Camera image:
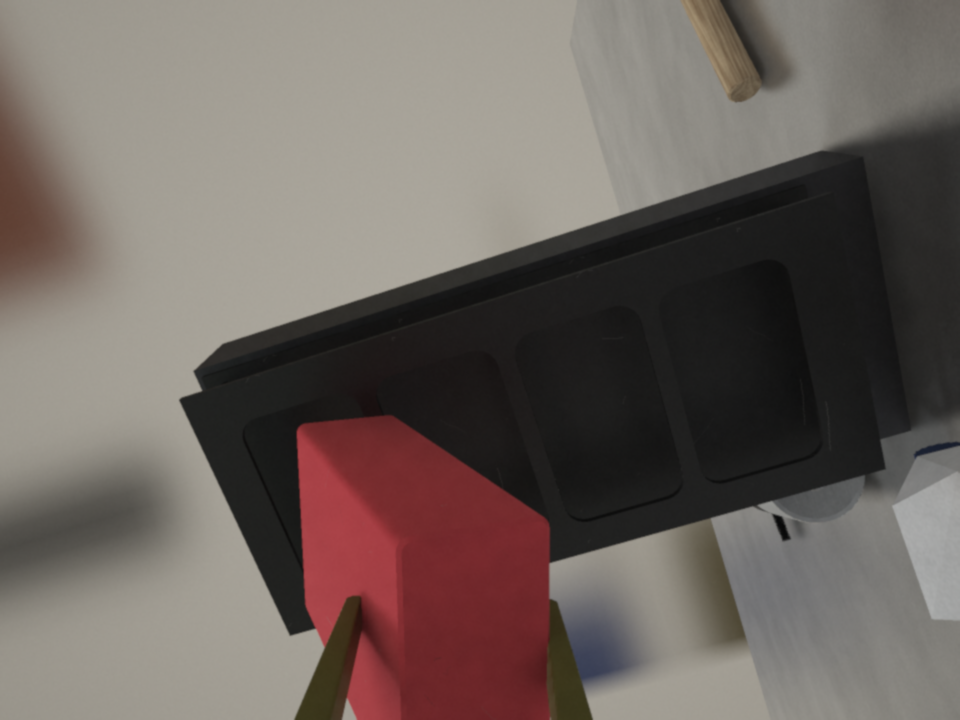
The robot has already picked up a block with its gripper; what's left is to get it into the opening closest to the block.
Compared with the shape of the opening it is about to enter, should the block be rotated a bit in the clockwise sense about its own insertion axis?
No
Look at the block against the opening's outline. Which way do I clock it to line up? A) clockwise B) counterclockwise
B
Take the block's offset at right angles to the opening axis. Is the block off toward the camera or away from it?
toward
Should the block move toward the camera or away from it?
away
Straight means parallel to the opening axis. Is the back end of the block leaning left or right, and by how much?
Right, 18°
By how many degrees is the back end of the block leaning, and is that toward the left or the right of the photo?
18°, toward the right.
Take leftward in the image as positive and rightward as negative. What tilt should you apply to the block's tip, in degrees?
-18°
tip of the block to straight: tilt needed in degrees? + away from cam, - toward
-17°
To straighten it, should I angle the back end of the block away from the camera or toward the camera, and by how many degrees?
Away from the camera, 17 degrees
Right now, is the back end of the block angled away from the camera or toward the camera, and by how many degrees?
Toward the camera, 17 degrees
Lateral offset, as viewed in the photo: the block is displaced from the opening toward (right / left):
Right
